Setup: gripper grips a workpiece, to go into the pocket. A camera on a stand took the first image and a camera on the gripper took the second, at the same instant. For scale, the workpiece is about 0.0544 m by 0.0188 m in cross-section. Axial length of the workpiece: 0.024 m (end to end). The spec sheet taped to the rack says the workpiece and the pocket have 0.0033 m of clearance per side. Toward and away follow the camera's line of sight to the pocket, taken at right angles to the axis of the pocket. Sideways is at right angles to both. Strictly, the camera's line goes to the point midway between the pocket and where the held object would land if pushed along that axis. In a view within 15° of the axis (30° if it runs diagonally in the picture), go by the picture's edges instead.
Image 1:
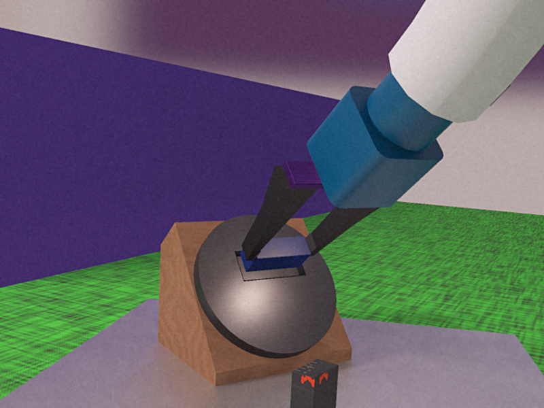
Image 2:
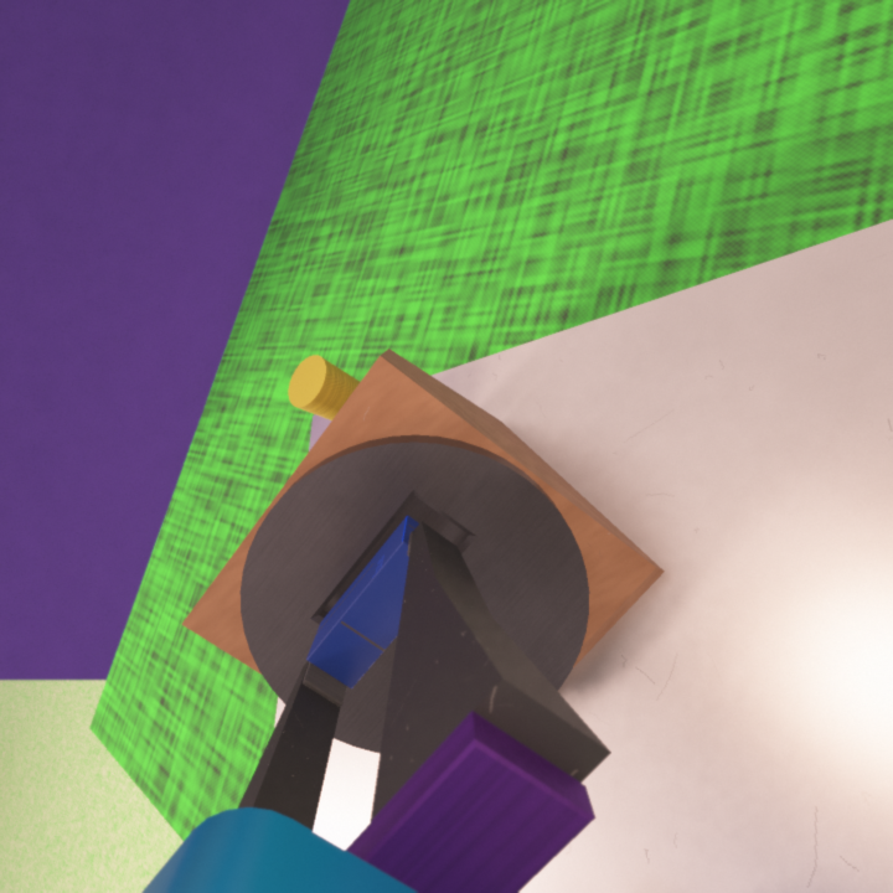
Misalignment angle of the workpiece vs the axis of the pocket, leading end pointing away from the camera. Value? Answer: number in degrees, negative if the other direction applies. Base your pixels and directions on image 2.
-0.3

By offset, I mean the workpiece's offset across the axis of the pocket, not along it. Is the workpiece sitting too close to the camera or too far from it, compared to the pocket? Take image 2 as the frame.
Too far
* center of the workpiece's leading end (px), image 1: (269, 260)
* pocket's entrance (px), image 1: (271, 263)
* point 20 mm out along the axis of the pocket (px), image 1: (281, 252)
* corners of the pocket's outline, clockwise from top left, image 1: (236, 252), (294, 249), (303, 273), (245, 279)
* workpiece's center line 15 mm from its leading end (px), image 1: (277, 251)
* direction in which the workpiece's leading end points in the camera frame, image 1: [-0.44, 0.55, 0.71]
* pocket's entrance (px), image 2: (392, 578)
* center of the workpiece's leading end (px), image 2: (383, 584)
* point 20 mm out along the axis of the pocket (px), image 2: (387, 605)
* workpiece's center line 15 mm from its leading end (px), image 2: (379, 604)
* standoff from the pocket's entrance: 3.0 mm
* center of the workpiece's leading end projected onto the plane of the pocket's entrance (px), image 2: (384, 580)
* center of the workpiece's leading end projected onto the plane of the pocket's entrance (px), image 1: (268, 262)
